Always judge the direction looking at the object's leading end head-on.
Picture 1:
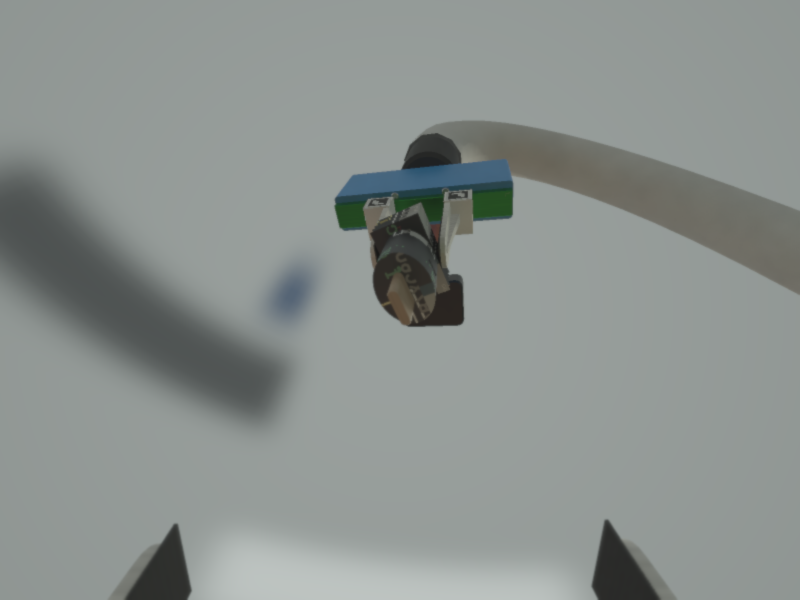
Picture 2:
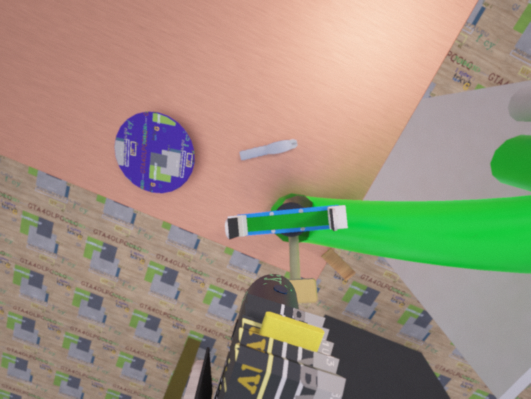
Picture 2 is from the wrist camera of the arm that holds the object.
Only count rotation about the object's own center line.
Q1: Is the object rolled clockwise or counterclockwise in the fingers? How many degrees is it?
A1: Counterclockwise, 17°
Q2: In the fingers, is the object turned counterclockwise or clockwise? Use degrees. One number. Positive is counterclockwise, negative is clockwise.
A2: 17
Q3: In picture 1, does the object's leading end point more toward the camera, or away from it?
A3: Toward
